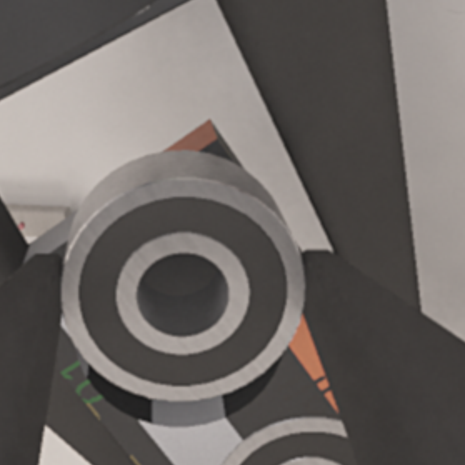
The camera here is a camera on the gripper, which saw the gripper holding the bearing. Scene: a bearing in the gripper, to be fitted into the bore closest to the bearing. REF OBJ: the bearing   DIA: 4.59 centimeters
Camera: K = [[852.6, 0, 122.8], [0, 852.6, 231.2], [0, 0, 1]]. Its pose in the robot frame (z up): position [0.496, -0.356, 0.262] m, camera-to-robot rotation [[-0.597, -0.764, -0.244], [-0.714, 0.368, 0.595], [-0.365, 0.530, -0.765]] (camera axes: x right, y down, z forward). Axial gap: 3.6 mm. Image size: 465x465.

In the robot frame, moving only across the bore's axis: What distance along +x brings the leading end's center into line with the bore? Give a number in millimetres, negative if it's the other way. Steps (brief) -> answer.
Move right ≈ -1.1 mm, along [-0.52, -0.78, -0.36]
Move farther from the camera ≈ 19.5 mm, along [-0.86, 0.47, 0.22]
x: -1.1 × -0.52 + 19.5 × -0.86 = -16.2 mm
Answer: -16.2

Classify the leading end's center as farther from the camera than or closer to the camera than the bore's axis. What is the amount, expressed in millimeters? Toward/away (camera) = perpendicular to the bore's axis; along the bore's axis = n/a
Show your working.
Leading end at (177, 257), bore at (179, 335)
Gap along the axis ≈ 3.6 mm
Pushed straight in, it lands at (177, 251)
Its miss has a component of 83.6 px closer to the camera
Scale that way ≈ 4.3 px/mm
Offset = 83.6 / 4.3 = 19.4 mm
Answer: Closer, 19.4 mm

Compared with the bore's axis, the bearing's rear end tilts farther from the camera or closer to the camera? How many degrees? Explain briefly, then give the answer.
Leading end at (177, 257)
10 mm back along its center line: (180, 277)
If it were straight, that would be at (179, 275)
The difference has a component of 1.7 px farther from the camera
At about 4.74 px/mm, that's 1.7 / 4.74 = 0.4 mm
Its rear end leans asin(0.4 / 10) = 2° that way, so its leading end points closer to the camera
Answer: Farther, 2 degrees

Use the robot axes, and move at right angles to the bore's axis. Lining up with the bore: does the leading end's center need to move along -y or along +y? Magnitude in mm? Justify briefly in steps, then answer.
Move right ≈ -1.1 mm, along [-0.52, -0.78, -0.36]
Move farther from the camera ≈ 19.5 mm, along [-0.86, 0.47, 0.22]
y: -1.1 × -0.78 + 19.5 × 0.47 = 10.0 mm
Answer: +y, 10.0 mm

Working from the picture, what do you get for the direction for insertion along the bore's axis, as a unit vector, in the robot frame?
[0.00, 0.42, -0.91]

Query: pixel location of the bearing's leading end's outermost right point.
(289, 247)

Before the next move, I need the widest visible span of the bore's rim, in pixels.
212 px

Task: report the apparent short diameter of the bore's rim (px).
191 px

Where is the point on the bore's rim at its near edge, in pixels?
(171, 235)

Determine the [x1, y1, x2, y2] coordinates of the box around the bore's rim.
[73, 235, 285, 427]

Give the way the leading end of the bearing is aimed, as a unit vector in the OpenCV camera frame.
[0.01, -0.36, 0.93]

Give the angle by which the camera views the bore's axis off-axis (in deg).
26 degrees
